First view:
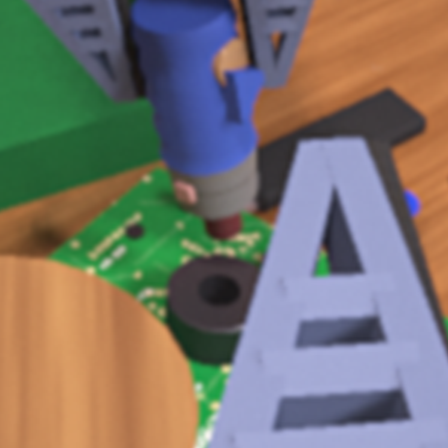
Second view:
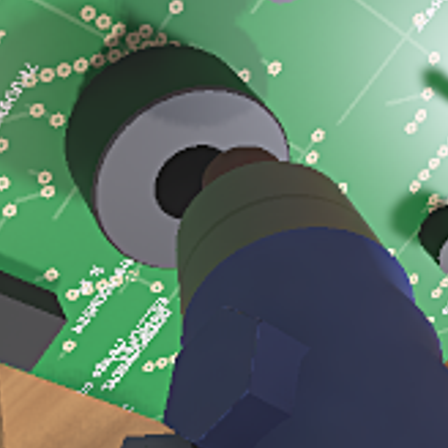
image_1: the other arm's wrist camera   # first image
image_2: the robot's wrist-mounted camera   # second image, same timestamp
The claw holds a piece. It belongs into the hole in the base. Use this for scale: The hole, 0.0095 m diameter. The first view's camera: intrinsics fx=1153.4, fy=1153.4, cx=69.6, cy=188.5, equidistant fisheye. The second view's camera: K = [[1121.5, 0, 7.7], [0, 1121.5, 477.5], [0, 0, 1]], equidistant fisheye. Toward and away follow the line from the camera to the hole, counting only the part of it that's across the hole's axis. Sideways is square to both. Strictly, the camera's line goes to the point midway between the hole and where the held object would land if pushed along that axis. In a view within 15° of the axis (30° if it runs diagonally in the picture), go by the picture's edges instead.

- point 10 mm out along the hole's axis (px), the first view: [222, 257]
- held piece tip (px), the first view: [224, 228]
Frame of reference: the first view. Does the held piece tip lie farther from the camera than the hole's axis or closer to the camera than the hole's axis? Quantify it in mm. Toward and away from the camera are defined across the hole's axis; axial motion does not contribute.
7 mm farther
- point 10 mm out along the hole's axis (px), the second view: [228, 230]
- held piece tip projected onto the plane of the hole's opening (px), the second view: [200, 127]
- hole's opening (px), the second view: [195, 183]
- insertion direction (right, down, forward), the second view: [-0.22, -0.68, 0.70]
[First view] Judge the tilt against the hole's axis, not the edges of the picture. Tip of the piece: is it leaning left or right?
Right.
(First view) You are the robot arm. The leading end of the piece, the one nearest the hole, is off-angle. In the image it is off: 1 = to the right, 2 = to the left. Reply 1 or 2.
1
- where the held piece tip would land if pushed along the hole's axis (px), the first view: [221, 267]
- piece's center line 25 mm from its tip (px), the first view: [207, 138]
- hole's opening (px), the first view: [219, 290]
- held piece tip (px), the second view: [242, 180]
